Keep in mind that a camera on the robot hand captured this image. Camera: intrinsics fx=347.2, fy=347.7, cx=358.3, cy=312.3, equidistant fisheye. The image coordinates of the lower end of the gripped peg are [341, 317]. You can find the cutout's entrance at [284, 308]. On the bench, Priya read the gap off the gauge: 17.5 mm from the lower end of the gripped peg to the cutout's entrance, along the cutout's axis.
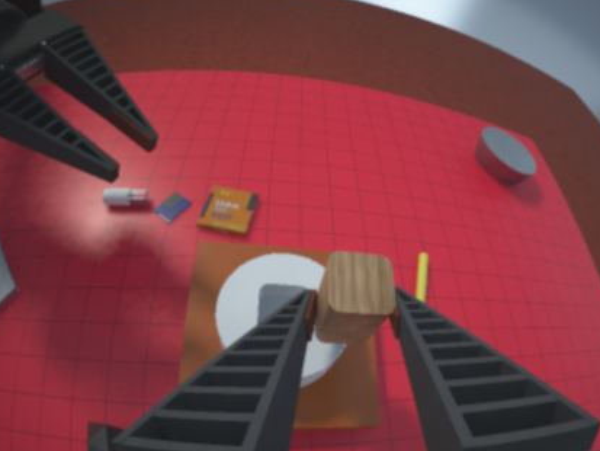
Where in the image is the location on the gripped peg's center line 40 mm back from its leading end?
[360, 284]
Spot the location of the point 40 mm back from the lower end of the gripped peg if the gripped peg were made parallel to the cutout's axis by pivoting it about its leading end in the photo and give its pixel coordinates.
[364, 282]
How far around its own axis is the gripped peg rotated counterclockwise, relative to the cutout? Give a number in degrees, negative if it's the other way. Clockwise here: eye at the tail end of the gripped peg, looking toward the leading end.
-0.8
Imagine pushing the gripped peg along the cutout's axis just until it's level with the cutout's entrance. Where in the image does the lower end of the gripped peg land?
[334, 329]
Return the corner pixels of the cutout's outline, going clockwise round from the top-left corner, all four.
[259, 282], [310, 286], [311, 334], [256, 331]
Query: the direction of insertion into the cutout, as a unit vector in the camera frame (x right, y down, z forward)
[-0.29, 0.40, 0.87]
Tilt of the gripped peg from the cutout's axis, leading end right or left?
right
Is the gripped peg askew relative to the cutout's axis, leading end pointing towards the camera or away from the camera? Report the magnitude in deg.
away, 2.1°
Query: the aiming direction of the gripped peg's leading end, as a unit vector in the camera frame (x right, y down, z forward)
[-0.25, 0.38, 0.89]
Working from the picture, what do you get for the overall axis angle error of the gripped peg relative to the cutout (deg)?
2.8°
